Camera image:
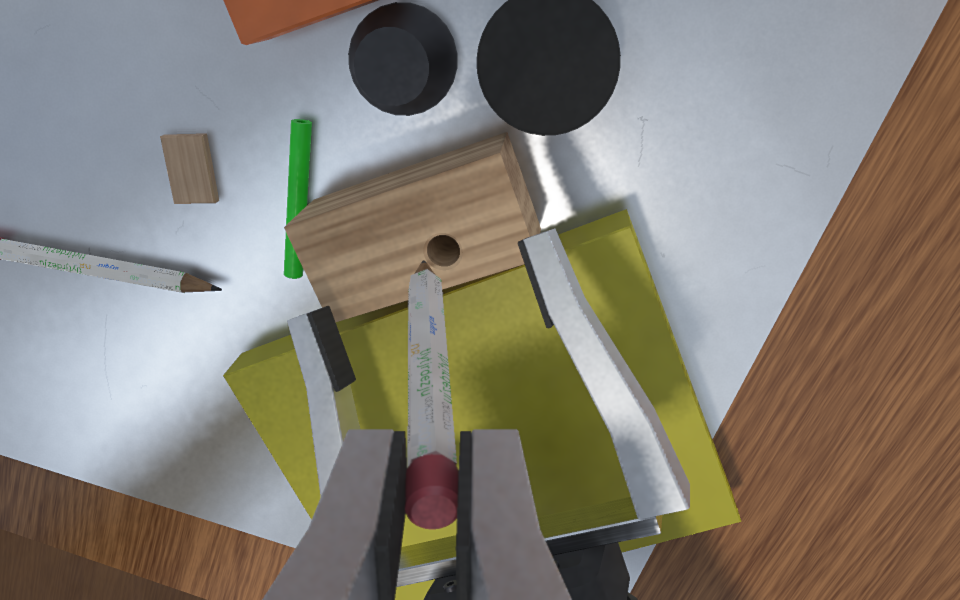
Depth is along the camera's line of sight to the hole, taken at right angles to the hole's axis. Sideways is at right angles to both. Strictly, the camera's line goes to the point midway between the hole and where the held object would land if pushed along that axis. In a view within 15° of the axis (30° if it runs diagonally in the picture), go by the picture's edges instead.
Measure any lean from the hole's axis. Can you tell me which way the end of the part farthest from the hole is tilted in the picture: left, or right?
Right
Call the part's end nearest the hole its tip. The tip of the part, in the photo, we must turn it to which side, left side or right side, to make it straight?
right
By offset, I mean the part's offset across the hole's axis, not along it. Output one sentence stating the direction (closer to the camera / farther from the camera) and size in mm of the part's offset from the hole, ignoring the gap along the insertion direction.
The part is 12.1 mm closer to the camera.
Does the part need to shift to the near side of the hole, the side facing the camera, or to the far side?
far
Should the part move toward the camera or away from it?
away
